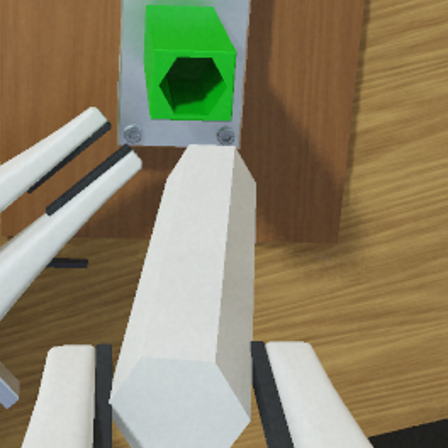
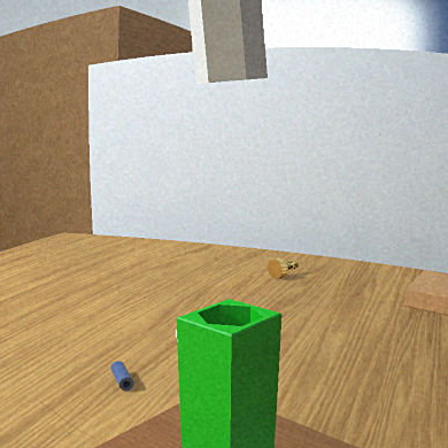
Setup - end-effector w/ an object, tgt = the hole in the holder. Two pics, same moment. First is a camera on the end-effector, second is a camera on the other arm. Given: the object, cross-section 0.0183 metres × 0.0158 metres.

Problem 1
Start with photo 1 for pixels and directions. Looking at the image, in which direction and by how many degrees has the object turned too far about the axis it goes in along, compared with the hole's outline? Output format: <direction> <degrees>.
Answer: counterclockwise 2

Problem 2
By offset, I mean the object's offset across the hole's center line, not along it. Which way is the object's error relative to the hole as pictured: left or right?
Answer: Left

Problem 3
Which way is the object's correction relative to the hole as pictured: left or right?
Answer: Right

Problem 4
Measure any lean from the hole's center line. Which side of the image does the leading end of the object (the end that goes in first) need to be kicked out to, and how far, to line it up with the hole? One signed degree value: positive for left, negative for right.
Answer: 9°
